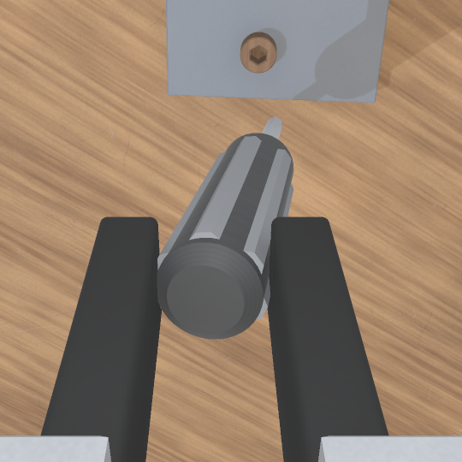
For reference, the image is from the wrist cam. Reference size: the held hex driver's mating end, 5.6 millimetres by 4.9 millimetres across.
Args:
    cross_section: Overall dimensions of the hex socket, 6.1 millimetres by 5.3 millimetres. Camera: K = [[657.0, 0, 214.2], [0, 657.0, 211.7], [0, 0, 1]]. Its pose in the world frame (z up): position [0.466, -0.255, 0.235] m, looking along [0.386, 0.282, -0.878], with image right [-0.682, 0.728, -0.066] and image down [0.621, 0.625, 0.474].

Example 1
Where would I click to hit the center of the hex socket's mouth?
[258, 55]
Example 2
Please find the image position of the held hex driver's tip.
[274, 124]
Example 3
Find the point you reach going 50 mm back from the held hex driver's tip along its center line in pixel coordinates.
[256, 171]
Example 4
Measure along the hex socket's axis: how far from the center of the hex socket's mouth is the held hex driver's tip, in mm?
Unclear from nearly end-on: roughly 0 to 5 mm. A side view would help.
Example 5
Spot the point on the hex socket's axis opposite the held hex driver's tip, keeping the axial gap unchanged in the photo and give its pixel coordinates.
[258, 57]
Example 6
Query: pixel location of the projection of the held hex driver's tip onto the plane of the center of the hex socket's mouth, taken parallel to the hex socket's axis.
[274, 121]
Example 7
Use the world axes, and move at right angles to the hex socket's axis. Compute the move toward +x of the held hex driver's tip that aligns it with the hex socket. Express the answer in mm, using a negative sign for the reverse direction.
-12
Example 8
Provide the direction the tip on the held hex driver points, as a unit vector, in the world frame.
[-0.01, 0.15, -0.99]
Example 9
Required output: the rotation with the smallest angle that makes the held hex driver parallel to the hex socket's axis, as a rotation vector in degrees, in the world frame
[-9, -1, 0]
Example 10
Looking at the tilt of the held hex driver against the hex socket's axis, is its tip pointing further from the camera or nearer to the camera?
Further
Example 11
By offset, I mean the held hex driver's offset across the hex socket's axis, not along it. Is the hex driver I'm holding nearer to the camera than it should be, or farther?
It's farther than it should be.
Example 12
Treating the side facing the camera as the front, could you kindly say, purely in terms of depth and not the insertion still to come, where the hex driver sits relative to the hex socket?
Behind it
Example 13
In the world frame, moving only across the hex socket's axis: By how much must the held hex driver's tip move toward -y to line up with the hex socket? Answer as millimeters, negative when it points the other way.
20
